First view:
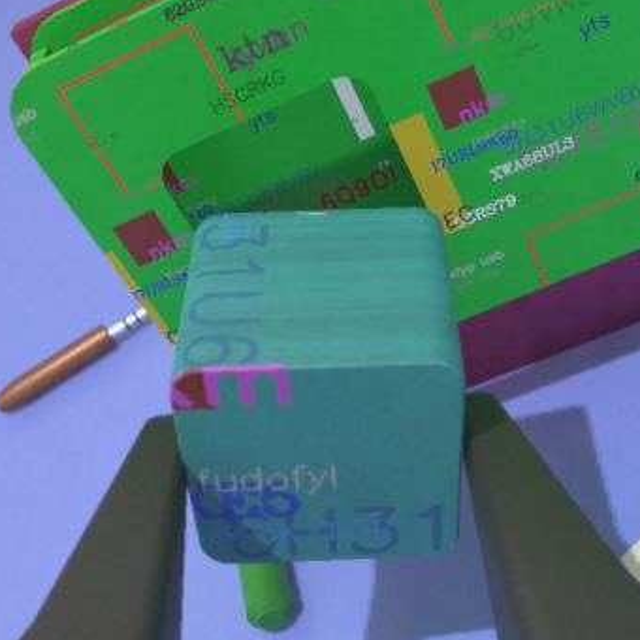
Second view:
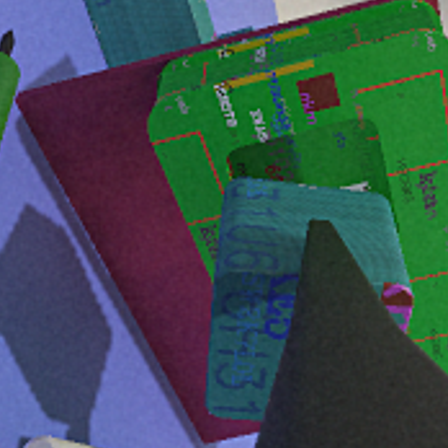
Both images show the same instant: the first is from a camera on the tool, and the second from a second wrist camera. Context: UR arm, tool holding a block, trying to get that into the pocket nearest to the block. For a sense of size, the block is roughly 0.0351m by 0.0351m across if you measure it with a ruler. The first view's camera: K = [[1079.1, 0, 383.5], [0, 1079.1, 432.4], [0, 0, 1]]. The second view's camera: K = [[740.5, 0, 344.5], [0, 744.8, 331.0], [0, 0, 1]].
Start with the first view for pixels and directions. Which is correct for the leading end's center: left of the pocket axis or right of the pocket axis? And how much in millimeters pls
1.7 mm right

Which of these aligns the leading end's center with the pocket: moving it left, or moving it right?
left

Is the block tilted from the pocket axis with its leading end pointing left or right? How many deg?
3° right

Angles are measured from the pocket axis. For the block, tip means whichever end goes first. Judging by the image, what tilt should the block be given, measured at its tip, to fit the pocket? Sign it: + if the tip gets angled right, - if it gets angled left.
-3°

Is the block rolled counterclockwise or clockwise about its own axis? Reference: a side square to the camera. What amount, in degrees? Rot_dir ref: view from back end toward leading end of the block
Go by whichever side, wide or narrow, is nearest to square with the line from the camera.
3° counterclockwise

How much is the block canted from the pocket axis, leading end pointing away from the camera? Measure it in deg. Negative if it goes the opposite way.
-1

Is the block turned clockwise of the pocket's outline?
Yes.

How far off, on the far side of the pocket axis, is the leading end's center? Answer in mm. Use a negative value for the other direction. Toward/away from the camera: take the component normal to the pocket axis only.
+4.7
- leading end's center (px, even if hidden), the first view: (325, 311)
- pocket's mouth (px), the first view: (306, 210)
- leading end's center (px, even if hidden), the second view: (300, 256)
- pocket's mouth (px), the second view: (316, 199)
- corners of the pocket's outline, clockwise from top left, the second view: (220, 151), (374, 113), (401, 241), (265, 273)
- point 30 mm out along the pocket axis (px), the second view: (324, 274)
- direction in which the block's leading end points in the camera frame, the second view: [-0.07, -0.62, 0.78]
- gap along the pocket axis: 21.7 mm
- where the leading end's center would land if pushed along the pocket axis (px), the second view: (295, 203)
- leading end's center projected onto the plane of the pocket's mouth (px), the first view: (318, 235)
